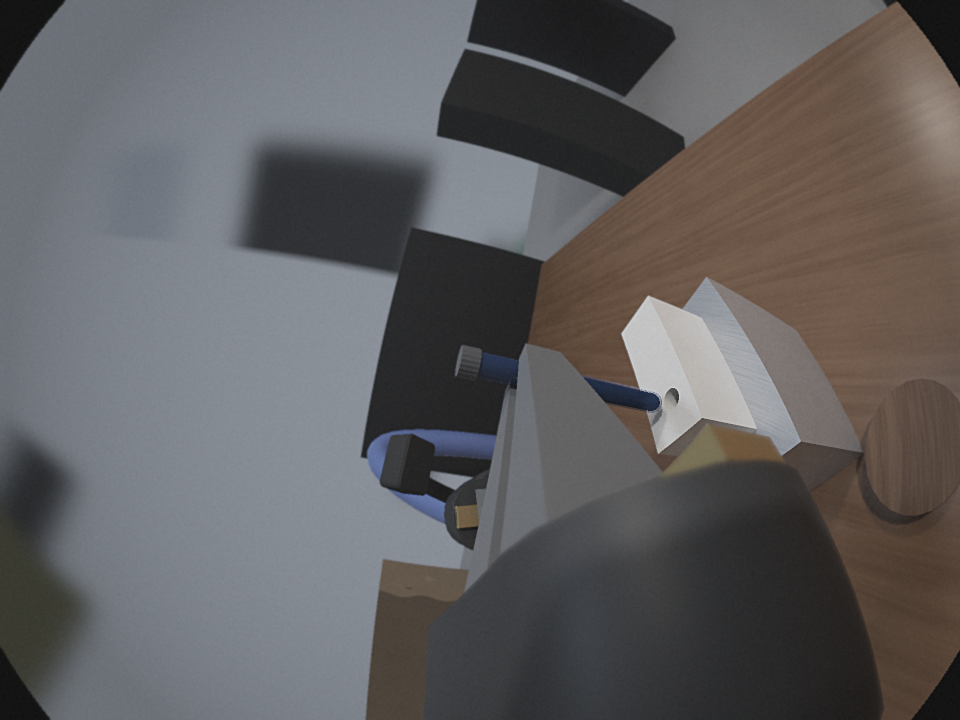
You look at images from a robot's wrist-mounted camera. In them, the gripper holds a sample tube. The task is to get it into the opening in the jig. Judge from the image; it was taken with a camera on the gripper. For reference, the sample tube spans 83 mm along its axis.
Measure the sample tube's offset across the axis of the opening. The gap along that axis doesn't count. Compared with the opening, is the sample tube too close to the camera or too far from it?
Too far

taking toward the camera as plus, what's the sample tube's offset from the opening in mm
-3.2 mm

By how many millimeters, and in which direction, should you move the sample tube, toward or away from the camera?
3.2 mm toward the camera

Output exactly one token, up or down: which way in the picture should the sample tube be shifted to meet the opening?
up
